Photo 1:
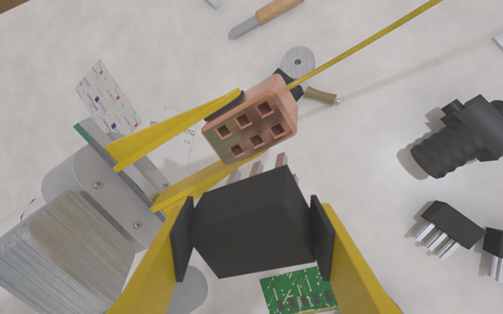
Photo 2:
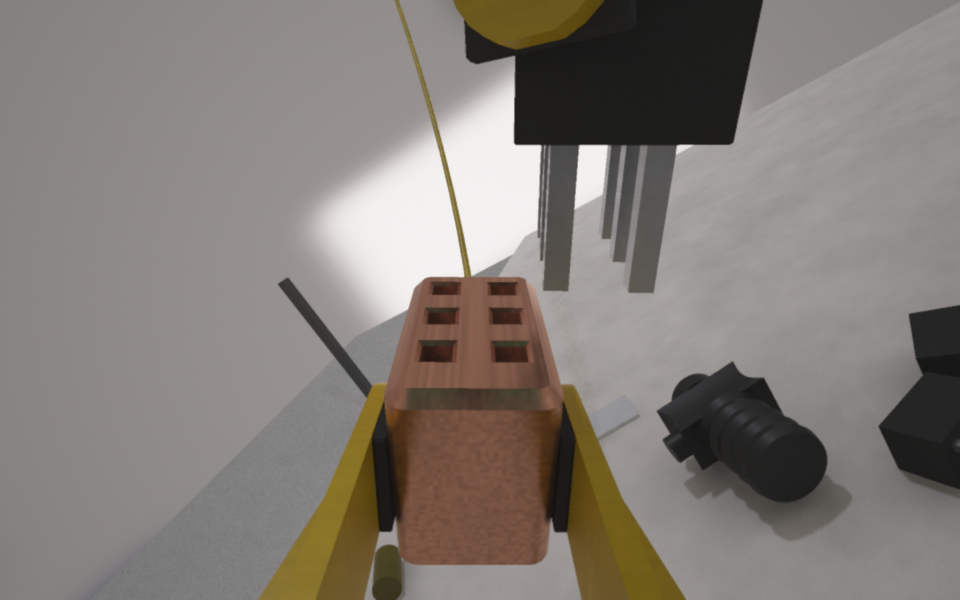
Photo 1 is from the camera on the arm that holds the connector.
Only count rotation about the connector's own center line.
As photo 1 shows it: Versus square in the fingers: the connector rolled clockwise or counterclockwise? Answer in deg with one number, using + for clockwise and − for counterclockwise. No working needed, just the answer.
-27
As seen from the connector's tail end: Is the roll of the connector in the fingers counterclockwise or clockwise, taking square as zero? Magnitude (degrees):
27° counterclockwise
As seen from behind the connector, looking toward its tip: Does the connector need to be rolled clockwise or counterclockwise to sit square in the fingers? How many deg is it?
27° clockwise
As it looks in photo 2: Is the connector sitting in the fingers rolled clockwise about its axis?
No
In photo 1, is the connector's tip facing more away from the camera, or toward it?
Away
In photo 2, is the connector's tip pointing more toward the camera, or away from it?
Away
